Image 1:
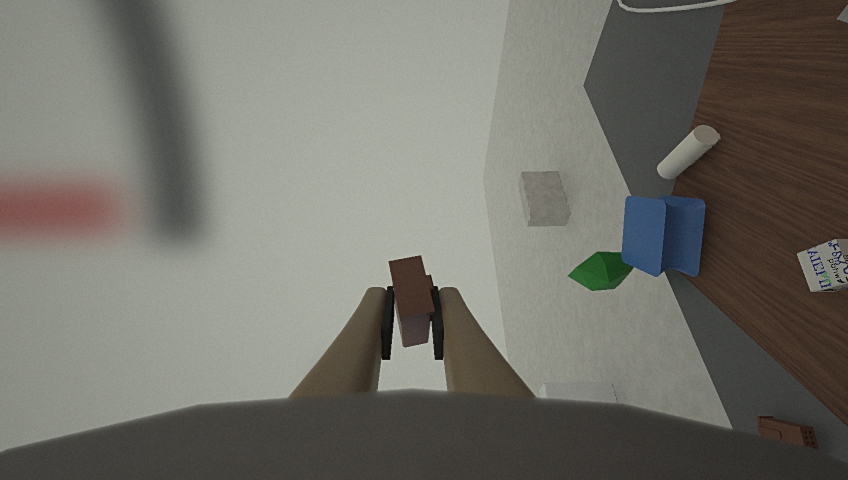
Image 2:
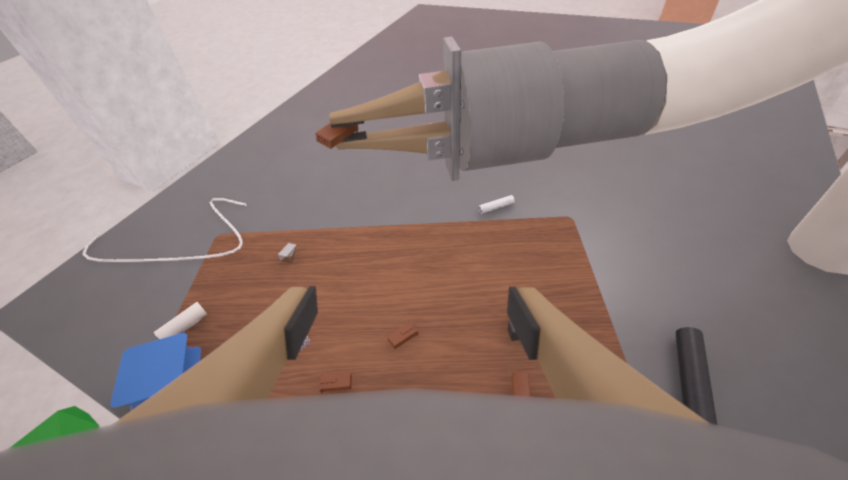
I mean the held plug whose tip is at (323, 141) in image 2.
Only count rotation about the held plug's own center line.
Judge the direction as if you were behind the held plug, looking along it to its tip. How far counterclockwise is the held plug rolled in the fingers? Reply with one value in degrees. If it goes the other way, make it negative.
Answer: 12
